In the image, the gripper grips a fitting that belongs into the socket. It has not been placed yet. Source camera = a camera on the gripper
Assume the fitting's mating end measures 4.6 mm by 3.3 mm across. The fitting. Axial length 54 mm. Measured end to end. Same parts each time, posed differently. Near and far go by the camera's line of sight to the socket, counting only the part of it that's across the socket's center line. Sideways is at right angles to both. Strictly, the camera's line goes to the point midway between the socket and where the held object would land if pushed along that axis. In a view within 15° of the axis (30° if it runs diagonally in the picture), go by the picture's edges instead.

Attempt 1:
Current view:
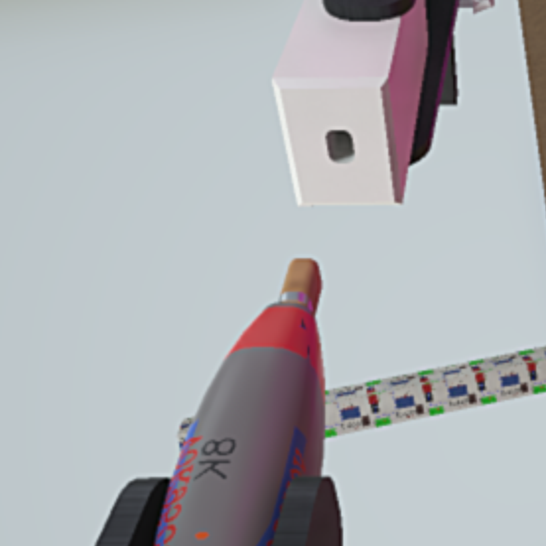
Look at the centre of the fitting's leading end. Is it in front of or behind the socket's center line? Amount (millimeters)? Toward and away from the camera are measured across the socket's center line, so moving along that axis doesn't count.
0 mm
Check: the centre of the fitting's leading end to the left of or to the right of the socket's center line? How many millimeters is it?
0 mm
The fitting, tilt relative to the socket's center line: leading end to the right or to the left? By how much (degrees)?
0 deg
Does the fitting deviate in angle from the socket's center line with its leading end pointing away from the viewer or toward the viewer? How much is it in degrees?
0 deg
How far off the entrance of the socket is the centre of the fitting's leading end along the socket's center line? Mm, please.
28 mm

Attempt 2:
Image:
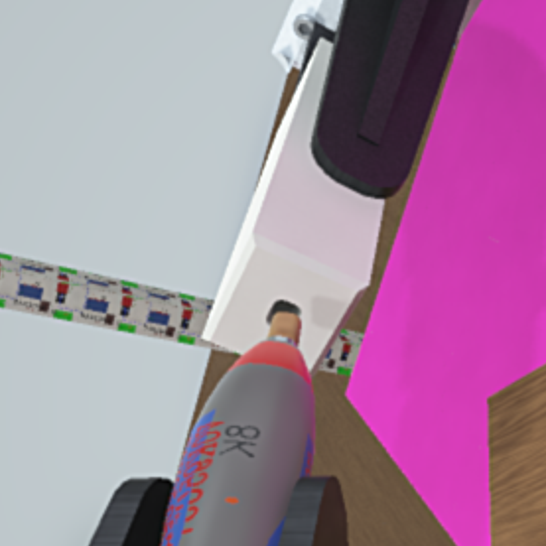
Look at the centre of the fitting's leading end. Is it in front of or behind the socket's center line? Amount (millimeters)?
4 mm in front
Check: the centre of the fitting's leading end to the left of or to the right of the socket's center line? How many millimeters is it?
1 mm right
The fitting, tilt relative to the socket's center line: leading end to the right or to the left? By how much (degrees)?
0 deg
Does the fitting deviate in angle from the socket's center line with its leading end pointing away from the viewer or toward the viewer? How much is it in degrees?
14 deg away
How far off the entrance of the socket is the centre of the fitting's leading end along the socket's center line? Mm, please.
6 mm

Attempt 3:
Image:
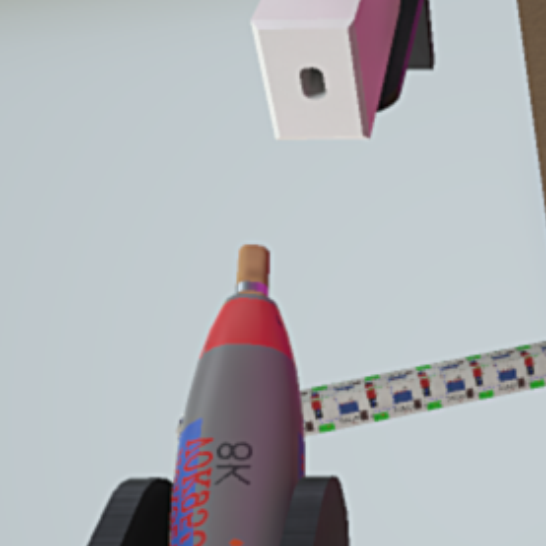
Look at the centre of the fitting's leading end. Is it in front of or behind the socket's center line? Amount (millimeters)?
3 mm in front
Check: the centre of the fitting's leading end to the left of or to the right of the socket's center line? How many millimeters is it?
0 mm
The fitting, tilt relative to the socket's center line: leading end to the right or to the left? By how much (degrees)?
9 deg left
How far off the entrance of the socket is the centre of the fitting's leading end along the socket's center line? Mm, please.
49 mm

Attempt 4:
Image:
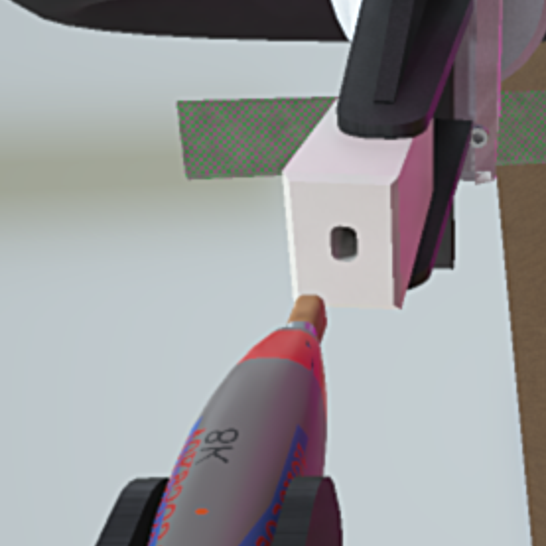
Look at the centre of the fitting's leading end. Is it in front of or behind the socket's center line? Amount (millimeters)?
1 mm behind
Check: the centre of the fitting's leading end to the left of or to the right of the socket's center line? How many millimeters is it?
0 mm
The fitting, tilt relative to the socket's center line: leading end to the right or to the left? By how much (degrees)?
3 deg left
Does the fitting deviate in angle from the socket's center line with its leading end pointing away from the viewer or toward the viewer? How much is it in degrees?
4 deg toward
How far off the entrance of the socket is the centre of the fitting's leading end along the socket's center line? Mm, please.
19 mm
